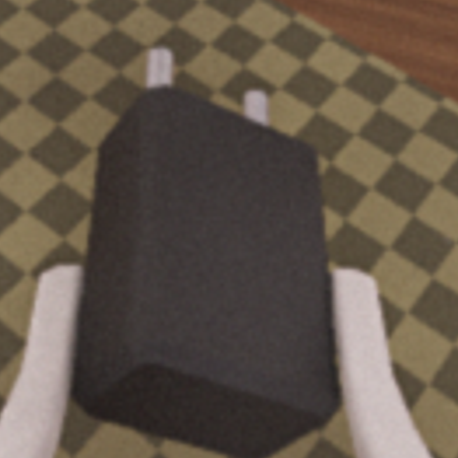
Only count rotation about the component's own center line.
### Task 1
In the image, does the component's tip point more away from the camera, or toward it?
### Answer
Away
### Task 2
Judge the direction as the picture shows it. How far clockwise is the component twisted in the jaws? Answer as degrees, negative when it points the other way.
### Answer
32
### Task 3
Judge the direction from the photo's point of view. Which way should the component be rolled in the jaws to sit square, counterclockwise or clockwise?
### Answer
Counterclockwise
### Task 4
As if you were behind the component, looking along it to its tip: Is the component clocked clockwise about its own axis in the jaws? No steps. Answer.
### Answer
Yes
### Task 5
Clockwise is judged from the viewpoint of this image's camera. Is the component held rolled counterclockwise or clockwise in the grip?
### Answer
Clockwise
